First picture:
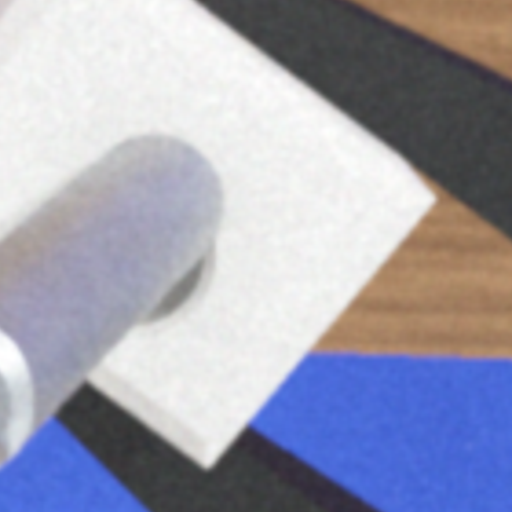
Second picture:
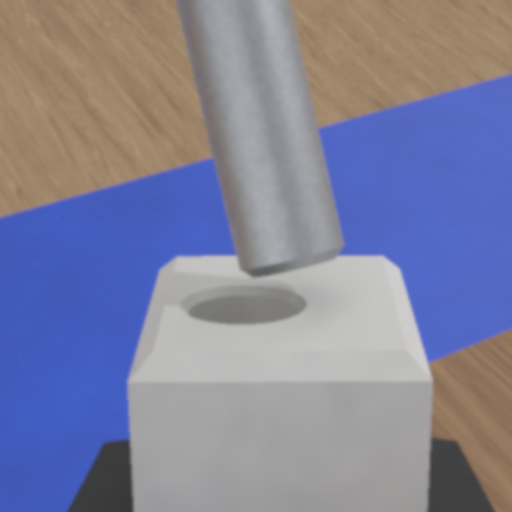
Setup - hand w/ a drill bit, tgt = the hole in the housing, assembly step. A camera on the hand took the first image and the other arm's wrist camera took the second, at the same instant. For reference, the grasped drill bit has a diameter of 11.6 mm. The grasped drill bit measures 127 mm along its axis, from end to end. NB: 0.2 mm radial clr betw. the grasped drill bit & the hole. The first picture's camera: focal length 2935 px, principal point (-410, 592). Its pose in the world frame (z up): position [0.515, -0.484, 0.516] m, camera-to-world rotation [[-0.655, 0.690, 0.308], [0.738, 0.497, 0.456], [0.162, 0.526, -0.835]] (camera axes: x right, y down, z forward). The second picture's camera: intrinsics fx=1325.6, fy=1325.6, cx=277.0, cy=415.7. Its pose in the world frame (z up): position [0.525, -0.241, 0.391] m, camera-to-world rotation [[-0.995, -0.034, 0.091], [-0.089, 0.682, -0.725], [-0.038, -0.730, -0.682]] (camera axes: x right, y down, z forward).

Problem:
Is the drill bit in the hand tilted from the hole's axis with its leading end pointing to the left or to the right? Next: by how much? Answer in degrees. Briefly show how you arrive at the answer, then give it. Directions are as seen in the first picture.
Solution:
Leading end at (158, 200)
30 mm back along its center line: (57, 294)
If it were straight, that would be at (190, 280)
The difference has a component of 130.0 px to the left
At about 13.89 px/mm, that's 130.0 / 13.89 = 9.4 mm
Its back end leans asin(9.4 / 30) = 18° that way, so its leading end points to the right
Answer: 18° right

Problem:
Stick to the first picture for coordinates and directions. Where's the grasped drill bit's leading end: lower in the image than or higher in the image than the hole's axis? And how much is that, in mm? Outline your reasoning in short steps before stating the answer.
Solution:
Leading end at (158, 200), hole at (133, 259)
Gap along the axis ≈ 3.4 mm
Pushed straight in, it lands at (154, 192)
Its miss has a component of 67.8 px toward the top of the picture
Scale that way ≈ 11.85 px/mm
Offset = 67.8 / 11.85 = 5.7 mm
Answer: 5.7 mm higher

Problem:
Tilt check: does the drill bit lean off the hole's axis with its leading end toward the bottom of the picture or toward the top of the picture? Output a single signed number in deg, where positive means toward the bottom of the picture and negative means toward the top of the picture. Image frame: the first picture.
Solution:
-3
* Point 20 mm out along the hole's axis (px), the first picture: (151, 314)
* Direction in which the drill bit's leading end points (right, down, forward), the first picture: [0.41, -0.34, 0.85]
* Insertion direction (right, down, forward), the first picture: [0.11, -0.32, 0.94]
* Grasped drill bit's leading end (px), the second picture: (294, 267)
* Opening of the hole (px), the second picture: (243, 304)
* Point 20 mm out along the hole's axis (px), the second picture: (240, 116)
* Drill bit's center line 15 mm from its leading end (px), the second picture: (262, 129)
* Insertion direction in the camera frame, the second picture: [0.00, 0.92, 0.39]
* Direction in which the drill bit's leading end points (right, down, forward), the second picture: [0.23, 0.96, 0.16]
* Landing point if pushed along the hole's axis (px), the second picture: (294, 297)

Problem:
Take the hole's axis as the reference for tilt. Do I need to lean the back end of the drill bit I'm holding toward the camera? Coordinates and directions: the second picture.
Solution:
Yes.

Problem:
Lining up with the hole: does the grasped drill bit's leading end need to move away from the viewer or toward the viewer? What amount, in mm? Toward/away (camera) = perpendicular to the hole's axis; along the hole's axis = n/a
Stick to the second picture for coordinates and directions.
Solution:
2.1 mm toward

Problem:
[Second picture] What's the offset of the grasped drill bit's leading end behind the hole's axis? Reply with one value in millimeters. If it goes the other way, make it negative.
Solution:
2.1
